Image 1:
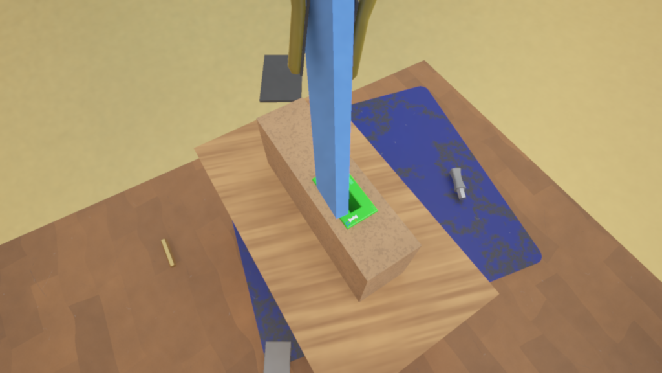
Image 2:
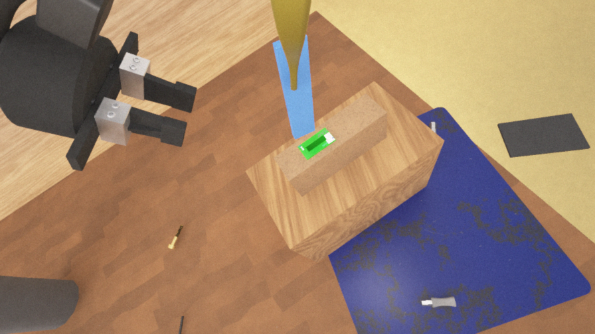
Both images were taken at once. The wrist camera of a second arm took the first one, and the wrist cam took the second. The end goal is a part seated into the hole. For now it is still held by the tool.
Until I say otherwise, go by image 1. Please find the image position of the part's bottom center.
[331, 200]
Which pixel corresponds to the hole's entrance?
[344, 193]
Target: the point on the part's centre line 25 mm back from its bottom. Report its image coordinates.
[330, 161]
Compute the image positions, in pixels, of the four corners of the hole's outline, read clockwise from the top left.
[327, 181], [338, 176], [361, 206], [350, 212]
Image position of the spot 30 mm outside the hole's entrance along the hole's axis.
[347, 159]
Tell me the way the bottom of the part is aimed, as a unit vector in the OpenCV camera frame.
[0.02, 0.64, 0.77]
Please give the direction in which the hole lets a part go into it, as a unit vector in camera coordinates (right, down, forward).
[-0.01, 0.50, 0.87]
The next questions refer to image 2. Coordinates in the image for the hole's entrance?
[316, 143]
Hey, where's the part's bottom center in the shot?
[303, 132]
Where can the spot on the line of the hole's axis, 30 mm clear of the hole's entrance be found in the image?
[308, 125]
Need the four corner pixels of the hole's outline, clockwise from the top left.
[305, 147], [323, 134], [326, 138], [308, 151]
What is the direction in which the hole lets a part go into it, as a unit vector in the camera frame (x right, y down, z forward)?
[0.28, 0.41, 0.87]
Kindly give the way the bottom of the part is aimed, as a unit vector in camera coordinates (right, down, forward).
[0.11, 0.45, 0.88]
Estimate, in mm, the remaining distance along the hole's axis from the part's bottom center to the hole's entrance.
10.3 mm
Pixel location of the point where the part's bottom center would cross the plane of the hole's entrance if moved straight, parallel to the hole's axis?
[306, 138]
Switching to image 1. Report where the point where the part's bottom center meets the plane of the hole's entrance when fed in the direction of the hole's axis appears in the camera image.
[331, 210]
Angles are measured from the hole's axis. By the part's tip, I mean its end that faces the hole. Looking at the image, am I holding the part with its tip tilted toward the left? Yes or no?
No
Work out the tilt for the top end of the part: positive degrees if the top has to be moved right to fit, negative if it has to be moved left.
+3°
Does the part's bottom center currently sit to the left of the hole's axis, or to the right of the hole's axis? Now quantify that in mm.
5.7 mm left
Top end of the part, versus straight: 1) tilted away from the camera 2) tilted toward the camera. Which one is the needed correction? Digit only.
2
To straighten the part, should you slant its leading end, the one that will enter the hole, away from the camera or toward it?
away
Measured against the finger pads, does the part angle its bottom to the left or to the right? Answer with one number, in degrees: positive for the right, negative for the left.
10
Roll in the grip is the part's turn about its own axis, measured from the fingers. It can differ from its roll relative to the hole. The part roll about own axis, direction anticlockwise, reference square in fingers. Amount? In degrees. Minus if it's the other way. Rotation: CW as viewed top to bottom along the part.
26
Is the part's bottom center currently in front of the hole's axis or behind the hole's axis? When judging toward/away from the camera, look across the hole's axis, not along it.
in front
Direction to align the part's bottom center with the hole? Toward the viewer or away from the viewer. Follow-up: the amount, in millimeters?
9.6 mm away
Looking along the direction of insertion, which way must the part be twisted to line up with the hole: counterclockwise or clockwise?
counterclockwise
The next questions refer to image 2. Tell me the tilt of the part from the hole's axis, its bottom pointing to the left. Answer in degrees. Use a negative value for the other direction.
10
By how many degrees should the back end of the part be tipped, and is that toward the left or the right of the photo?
10°, toward the left.
